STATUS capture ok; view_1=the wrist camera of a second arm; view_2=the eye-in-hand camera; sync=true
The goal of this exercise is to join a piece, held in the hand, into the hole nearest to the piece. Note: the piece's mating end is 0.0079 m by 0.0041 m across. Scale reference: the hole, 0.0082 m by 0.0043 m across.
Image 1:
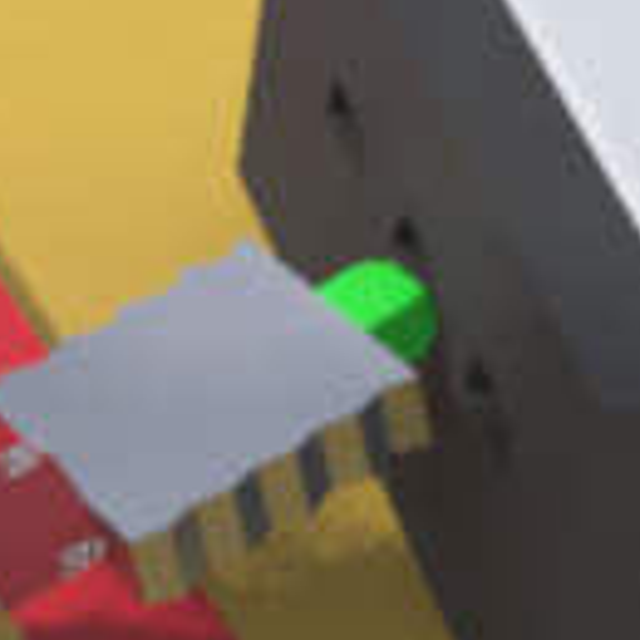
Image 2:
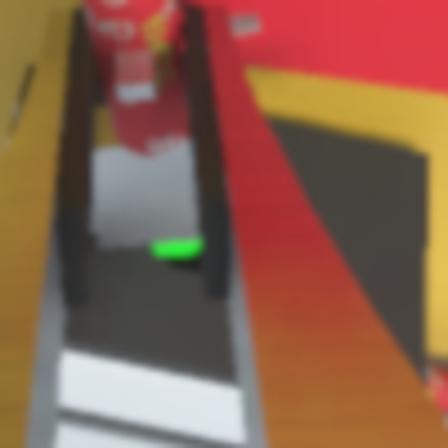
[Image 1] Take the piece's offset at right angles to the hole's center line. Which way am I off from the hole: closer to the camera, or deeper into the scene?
Closer to the camera.

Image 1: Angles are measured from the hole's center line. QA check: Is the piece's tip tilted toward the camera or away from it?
The tip is tilted 4° away from the camera.

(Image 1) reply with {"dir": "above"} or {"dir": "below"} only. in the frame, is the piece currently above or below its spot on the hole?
{"dir": "below"}

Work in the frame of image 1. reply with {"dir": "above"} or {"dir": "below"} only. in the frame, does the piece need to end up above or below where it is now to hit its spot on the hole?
{"dir": "above"}

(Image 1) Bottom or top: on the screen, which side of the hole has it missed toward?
bottom

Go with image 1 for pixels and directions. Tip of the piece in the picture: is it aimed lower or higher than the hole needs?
higher

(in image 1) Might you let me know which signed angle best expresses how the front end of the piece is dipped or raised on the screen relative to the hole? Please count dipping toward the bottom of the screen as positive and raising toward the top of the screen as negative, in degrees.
-21°

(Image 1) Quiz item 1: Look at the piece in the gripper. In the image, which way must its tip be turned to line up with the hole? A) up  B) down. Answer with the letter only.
B

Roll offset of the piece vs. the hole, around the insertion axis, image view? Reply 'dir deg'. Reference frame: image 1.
ccw 11
